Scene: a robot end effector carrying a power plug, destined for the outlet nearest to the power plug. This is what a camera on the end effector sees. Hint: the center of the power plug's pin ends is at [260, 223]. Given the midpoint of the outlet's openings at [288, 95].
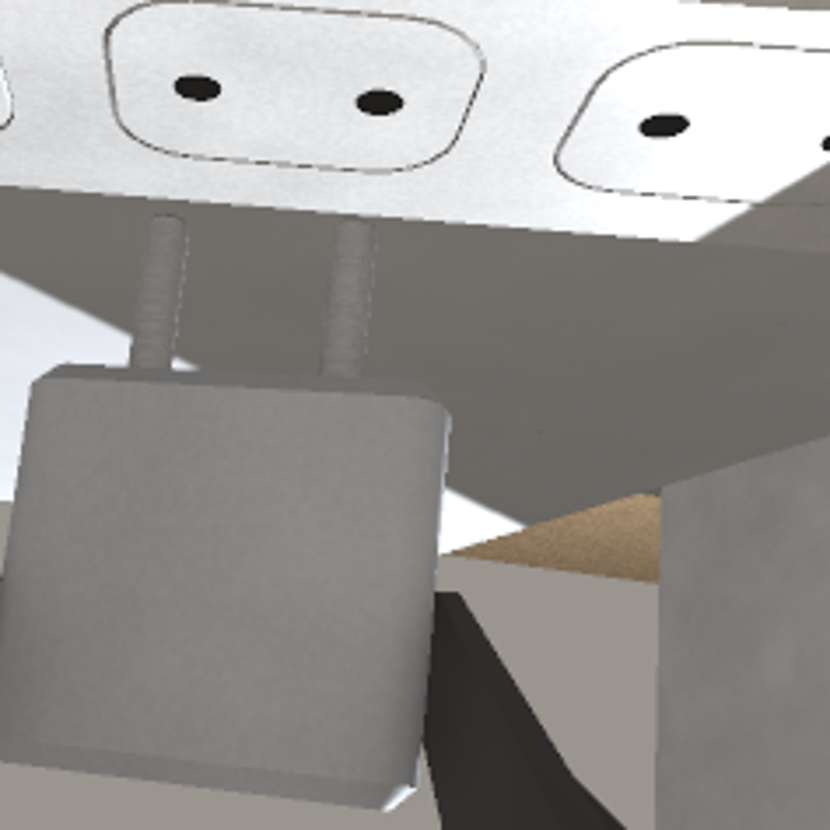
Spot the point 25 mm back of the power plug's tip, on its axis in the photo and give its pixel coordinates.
[232, 464]
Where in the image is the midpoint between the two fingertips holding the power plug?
[211, 625]
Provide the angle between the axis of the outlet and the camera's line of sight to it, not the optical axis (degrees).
60
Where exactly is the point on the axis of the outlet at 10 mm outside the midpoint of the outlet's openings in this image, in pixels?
[281, 184]
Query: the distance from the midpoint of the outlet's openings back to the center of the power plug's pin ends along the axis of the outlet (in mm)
15
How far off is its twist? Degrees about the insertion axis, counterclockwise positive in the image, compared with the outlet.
+12
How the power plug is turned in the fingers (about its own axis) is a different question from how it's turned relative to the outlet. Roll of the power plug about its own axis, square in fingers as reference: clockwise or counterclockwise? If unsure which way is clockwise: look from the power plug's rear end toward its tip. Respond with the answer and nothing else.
counterclockwise
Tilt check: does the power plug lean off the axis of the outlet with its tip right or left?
right
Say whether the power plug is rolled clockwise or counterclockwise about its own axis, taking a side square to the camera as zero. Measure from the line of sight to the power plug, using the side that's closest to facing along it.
counterclockwise
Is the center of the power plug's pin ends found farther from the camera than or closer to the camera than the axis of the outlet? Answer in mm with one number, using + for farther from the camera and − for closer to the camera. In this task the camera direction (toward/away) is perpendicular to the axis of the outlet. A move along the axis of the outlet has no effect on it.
-2
